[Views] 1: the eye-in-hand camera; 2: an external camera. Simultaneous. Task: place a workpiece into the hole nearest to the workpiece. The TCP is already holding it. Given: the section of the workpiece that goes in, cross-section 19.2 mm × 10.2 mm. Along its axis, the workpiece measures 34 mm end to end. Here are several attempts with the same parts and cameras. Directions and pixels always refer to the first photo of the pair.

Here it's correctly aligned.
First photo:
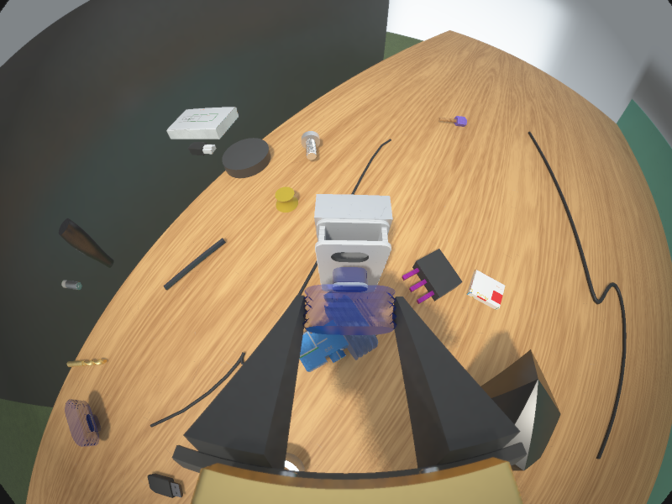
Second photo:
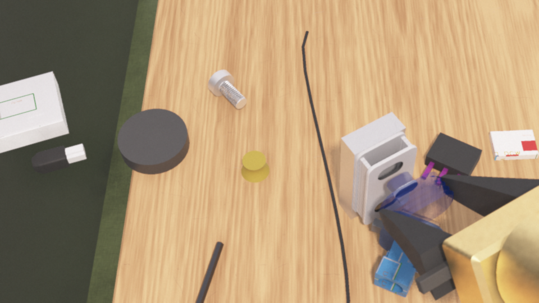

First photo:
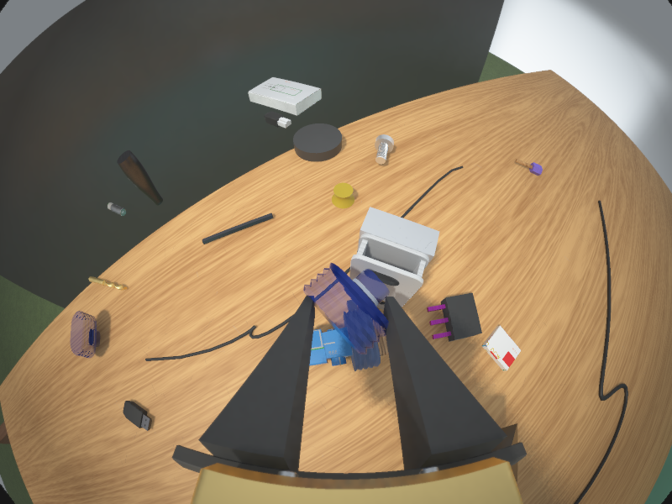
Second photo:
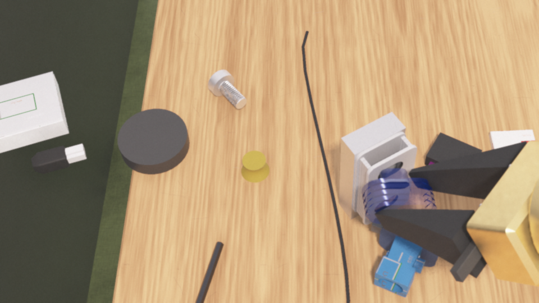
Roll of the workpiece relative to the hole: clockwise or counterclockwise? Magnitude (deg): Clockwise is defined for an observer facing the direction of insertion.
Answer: Clockwise, 8.4°
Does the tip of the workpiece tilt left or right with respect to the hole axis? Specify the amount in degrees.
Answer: Right, 26.0°
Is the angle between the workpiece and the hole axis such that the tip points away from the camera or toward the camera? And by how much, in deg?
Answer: Toward, 1.7°
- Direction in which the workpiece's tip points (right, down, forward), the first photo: [0.74, -0.61, 0.27]

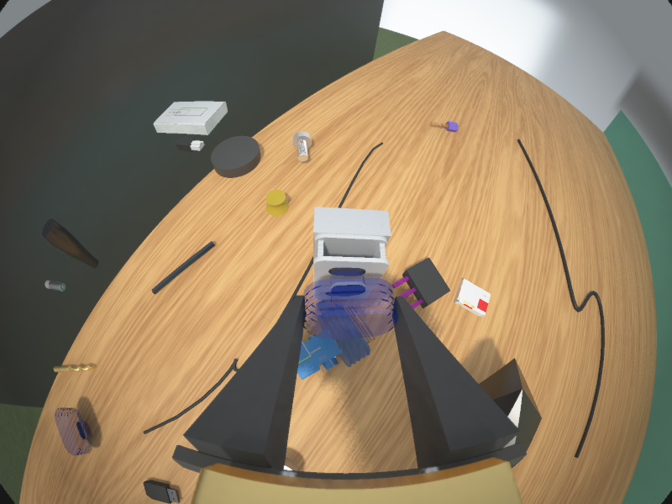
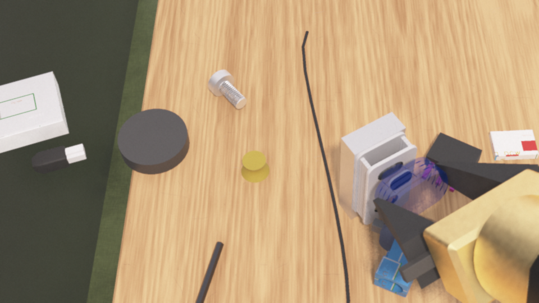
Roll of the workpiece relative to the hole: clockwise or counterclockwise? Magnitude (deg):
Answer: Counterclockwise, 4.7°
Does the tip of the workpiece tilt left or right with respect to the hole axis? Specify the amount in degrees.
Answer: Left, 2.9°
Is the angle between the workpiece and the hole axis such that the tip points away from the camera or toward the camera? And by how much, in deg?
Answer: Away, 17.5°
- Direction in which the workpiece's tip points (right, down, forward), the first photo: [-0.04, -0.71, 0.70]

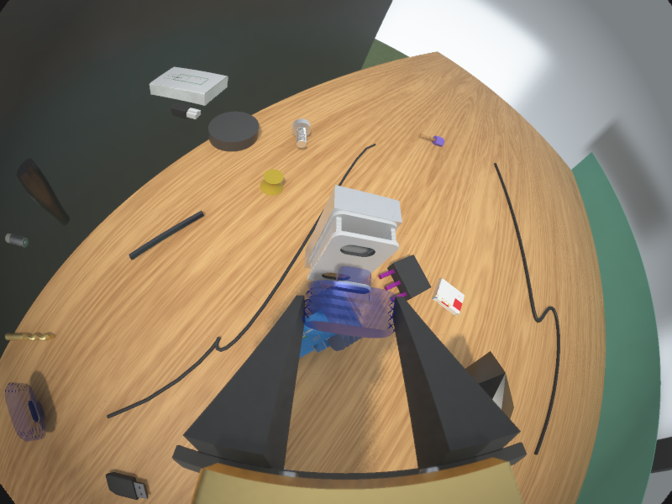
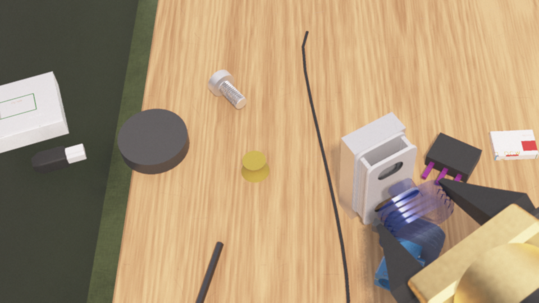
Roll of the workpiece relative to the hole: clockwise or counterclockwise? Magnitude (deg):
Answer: Counterclockwise, 10.3°
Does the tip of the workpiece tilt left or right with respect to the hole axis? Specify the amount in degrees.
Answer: Right, 5.9°
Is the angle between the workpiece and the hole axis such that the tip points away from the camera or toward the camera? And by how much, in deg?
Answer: Away, 2.3°
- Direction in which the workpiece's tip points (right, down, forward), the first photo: [0.13, -0.86, 0.49]

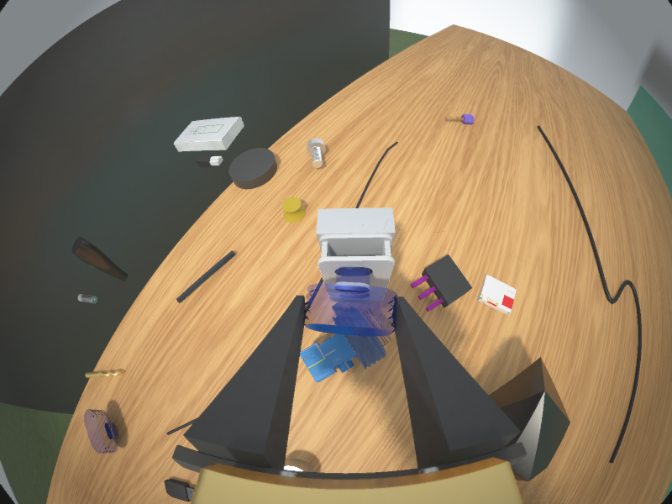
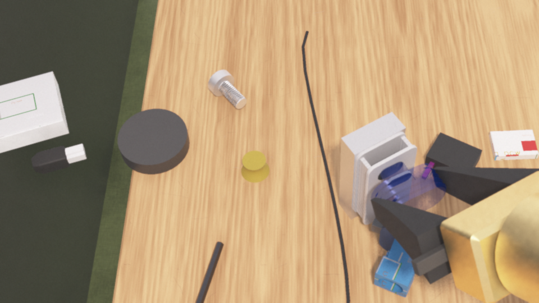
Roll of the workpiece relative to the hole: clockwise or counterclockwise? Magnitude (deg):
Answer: Counterclockwise, 2.0°
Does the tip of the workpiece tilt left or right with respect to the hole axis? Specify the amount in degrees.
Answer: Right, 5.1°
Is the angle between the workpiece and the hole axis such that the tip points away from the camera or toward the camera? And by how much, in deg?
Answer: 0.0°
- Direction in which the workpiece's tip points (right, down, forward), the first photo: [0.11, -0.88, 0.47]
